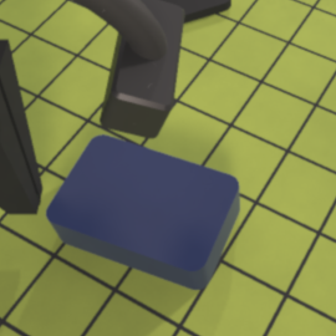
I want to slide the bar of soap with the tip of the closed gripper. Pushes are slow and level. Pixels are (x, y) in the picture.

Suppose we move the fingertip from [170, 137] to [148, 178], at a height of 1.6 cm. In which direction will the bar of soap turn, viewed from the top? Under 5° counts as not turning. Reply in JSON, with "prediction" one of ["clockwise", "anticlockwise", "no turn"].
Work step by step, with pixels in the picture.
In the picture, it goes mostly down.
The center of mass is at [148, 209].
The push's line passes left of the center of mass.
Pushing down, left of the center of mass, turns it counterclockwise.
Answer: {"prediction": "anticlockwise"}
